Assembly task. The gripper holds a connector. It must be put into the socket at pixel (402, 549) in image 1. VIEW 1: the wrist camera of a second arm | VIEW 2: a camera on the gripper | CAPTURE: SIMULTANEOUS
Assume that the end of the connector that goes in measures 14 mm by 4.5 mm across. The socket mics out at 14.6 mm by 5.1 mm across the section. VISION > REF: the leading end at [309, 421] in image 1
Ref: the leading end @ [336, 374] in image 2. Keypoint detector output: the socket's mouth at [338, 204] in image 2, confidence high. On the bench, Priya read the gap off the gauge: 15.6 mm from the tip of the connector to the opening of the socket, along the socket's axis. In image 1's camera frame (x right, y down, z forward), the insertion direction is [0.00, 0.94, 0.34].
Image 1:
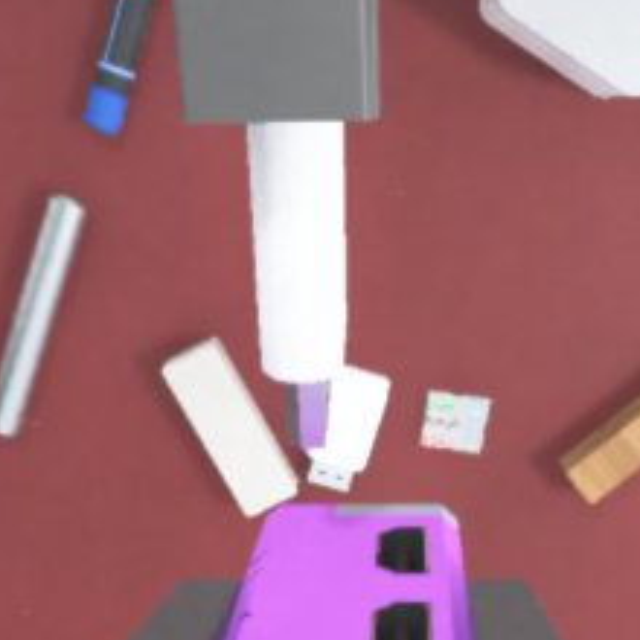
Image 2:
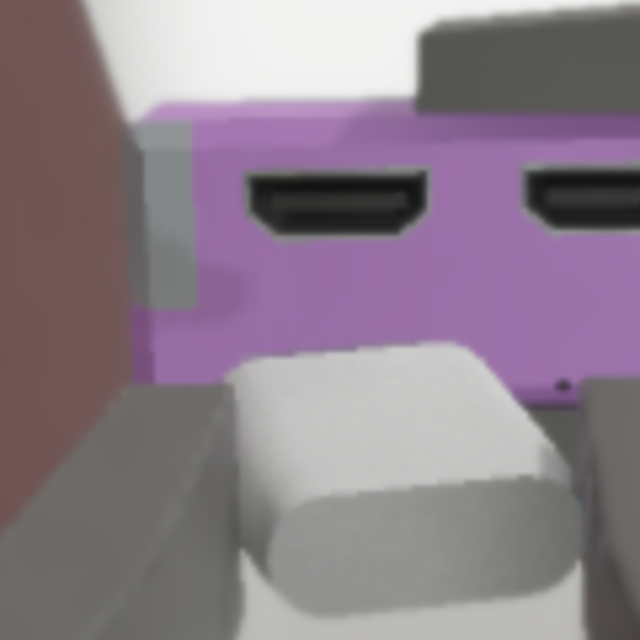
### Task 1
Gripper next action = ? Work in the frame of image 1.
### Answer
Tilt the connector's rear end 12° further from the camera, pivoting on its leading end. Move the connector 10.4 mm to the right. Then guide it straight in.
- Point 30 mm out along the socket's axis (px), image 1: [402, 289]
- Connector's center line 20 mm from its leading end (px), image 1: [301, 245]
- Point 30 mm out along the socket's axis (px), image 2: [306, 281]
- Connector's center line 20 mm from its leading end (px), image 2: [374, 446]
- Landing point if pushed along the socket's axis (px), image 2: [350, 326]
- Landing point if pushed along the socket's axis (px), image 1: [312, 551]
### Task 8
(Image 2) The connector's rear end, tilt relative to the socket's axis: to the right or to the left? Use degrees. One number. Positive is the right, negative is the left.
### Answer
12
